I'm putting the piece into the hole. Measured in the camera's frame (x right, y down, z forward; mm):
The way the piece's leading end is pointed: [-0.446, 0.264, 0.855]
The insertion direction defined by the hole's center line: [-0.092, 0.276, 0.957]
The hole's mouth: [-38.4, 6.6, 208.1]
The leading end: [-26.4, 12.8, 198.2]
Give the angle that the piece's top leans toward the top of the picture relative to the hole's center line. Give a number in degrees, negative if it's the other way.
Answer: +1.0
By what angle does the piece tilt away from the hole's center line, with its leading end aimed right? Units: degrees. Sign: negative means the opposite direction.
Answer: -21.2
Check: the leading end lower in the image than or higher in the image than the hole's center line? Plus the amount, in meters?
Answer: 0.0087 m lower
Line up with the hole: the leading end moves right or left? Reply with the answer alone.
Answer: Left
